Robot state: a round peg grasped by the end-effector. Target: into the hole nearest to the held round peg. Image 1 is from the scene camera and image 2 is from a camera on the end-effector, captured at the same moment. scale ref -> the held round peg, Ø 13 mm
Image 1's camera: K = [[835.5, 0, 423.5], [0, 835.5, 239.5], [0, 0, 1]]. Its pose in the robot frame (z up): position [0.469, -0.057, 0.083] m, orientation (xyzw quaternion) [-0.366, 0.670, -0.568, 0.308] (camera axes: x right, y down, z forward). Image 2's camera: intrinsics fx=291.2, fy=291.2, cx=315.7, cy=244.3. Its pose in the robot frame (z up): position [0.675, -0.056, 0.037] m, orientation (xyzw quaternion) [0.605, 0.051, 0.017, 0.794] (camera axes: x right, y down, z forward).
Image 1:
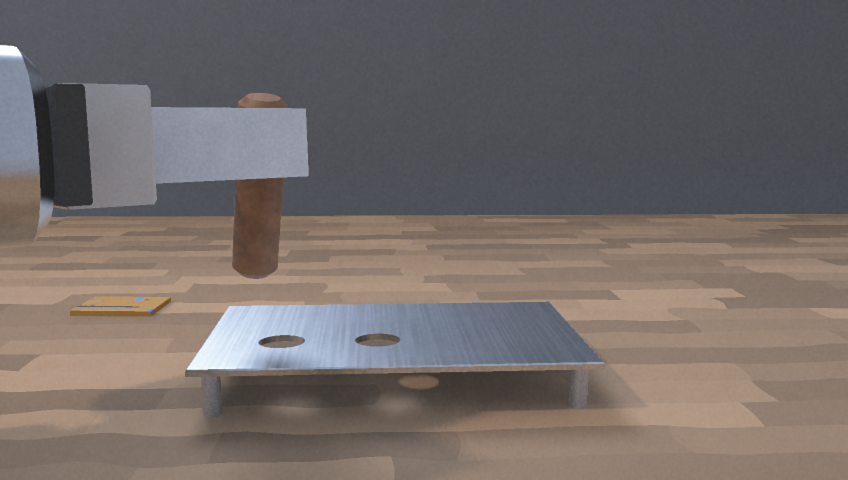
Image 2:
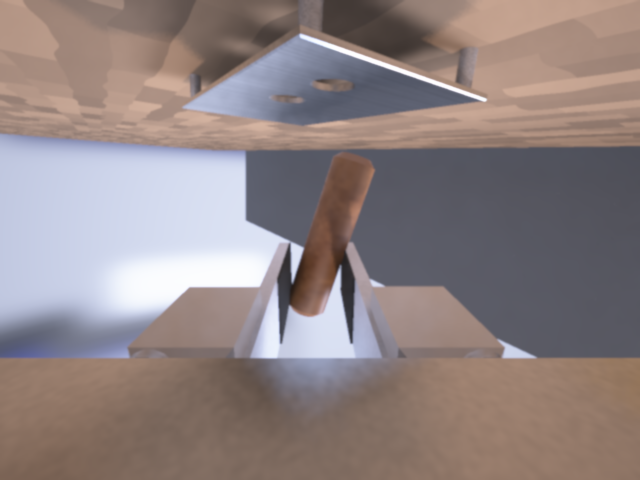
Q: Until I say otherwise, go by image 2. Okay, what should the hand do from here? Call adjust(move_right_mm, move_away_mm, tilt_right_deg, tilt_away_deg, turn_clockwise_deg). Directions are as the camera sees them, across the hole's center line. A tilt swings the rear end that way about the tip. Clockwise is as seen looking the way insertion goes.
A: adjust(-8.5, 3.1, 14, 4, 0)
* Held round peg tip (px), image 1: (254, 272)
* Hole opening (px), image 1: (281, 341)
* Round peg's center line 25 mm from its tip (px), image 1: (258, 191)
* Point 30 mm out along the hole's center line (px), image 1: (279, 239)
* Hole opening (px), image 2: (333, 85)
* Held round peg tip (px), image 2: (356, 156)
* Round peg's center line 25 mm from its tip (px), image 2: (329, 235)
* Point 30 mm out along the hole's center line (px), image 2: (326, 189)
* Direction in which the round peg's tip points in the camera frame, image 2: [0.31, -0.93, -0.21]
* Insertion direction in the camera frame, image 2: [0.06, -0.96, -0.26]
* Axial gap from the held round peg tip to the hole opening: 19.6 mm
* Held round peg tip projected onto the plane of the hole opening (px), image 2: (362, 83)
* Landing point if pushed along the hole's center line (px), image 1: (256, 337)
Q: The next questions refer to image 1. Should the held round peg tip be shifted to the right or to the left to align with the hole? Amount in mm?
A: Right, 7.1 mm
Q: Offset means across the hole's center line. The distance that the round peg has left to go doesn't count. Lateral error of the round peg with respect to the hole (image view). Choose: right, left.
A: Left
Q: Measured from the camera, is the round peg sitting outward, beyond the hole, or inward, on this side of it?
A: Outward
